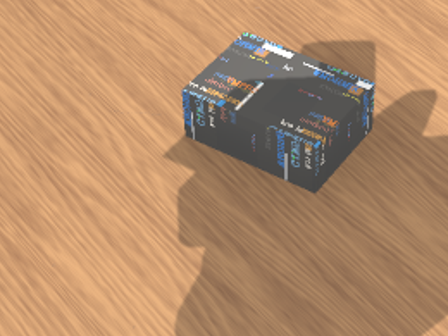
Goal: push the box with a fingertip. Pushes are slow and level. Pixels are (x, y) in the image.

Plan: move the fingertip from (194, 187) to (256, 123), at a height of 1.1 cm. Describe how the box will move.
It slides, and turns clockwise by about 10° (seen from above).
